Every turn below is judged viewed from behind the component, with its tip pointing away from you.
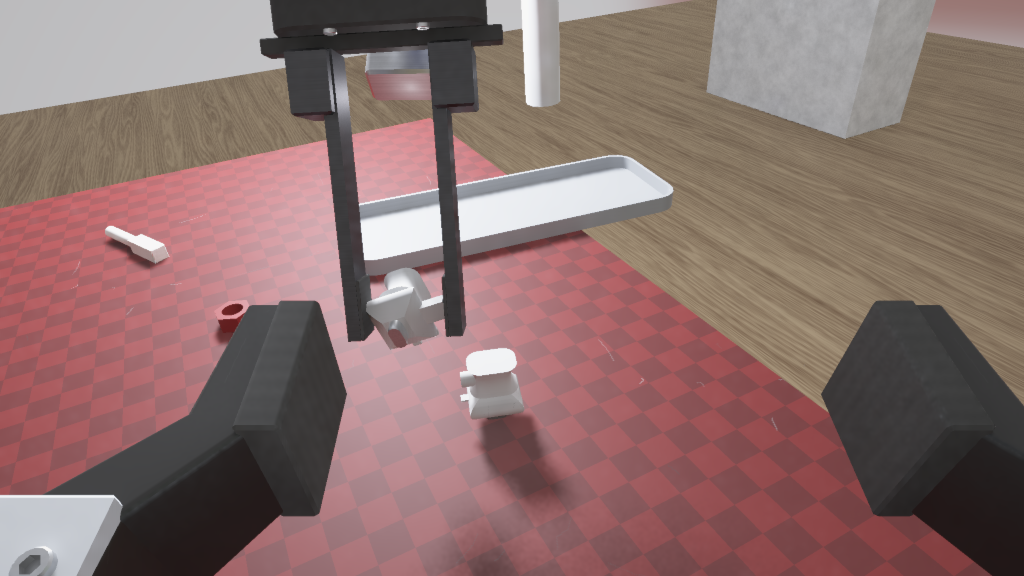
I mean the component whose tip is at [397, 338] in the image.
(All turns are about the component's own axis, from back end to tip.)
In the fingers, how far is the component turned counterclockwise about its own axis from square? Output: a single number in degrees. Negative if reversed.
-17
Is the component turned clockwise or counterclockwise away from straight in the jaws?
clockwise
